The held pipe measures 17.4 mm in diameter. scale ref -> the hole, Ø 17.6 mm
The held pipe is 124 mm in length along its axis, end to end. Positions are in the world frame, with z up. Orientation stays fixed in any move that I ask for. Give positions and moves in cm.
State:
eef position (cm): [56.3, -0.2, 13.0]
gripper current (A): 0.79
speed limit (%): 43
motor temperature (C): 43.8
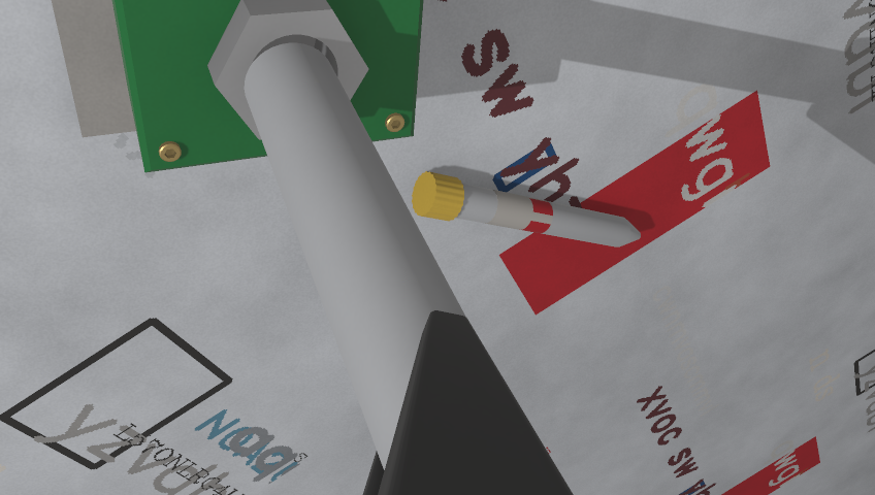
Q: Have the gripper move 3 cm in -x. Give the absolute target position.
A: [53.3, -0.2, 13.0]
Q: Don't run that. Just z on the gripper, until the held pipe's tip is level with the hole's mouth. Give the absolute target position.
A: [56.3, -0.2, 12.7]
